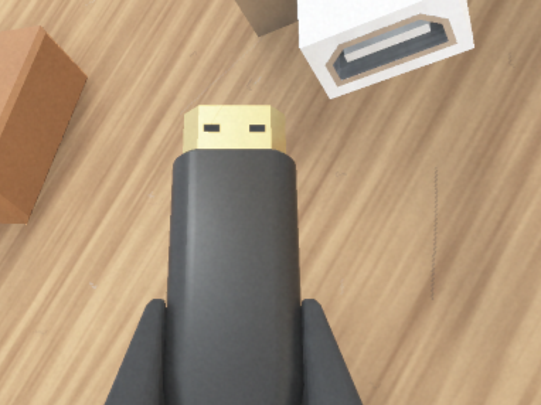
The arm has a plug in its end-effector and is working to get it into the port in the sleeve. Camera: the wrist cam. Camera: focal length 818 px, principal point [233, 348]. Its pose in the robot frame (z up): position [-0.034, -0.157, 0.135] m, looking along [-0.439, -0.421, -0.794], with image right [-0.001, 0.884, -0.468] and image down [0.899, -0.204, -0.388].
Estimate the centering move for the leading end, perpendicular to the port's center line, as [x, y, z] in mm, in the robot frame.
[0.0, 22.4, 0.3]
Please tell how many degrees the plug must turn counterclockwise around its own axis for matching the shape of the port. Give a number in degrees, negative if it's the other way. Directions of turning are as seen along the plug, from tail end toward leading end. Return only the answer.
27.9
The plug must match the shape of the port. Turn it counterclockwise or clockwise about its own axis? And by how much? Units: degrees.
counterclockwise, 27.9°
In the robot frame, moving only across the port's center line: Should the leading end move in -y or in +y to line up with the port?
+y
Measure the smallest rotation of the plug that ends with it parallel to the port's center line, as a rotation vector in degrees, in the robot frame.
[0, 0, 0]
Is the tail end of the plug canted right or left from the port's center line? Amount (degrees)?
left, 0.2°
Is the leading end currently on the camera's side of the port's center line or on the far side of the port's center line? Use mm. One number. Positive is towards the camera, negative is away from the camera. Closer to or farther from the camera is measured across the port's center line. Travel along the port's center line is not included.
-8.4
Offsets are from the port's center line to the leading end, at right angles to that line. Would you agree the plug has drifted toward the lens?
No
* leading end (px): [234, 115]
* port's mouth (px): [387, 47]
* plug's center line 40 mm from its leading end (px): [233, 376]
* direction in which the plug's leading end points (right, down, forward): [0.00, -0.90, 0.44]
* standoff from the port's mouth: 1.6 mm
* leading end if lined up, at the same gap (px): [388, 57]
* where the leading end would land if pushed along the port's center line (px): [234, 106]
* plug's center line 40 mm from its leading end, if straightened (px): [234, 376]
